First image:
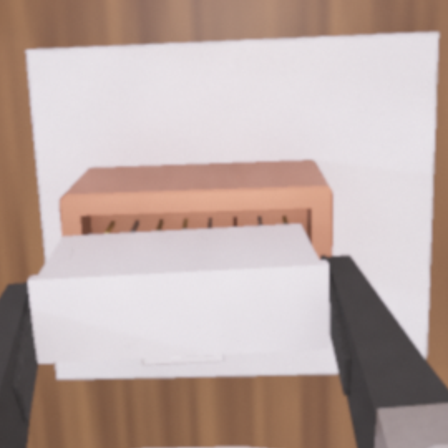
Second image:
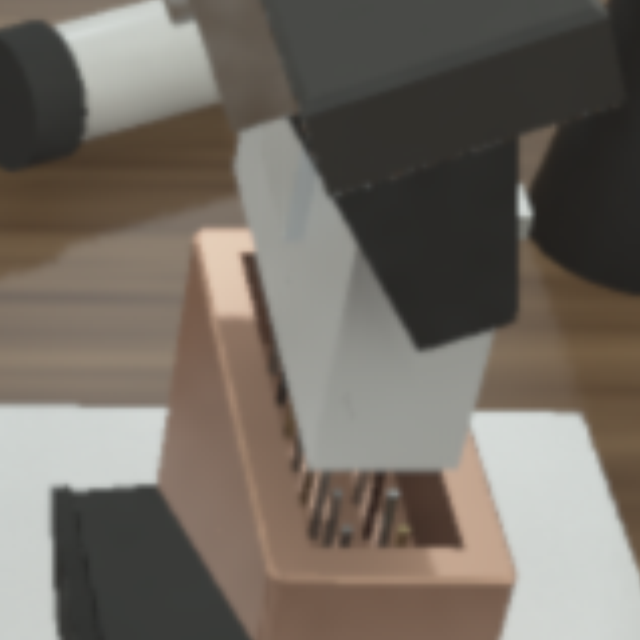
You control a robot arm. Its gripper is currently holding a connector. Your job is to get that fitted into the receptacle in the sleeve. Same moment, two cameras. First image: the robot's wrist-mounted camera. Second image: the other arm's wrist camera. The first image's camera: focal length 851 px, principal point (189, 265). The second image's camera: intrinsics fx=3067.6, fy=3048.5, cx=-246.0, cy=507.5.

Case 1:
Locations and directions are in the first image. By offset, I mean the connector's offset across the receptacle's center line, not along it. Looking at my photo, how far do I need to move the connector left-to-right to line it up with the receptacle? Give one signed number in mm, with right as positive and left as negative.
+2 mm
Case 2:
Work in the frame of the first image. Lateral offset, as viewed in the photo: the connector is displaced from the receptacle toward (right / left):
Left
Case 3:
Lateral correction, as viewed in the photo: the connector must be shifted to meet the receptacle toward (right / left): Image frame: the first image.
Right
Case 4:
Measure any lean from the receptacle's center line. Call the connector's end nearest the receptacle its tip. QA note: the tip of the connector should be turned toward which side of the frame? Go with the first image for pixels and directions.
Right
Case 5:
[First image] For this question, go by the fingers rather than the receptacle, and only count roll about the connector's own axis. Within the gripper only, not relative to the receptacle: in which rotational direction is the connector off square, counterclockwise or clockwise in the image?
Clockwise
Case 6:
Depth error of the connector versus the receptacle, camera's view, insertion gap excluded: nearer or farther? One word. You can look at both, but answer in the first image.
farther
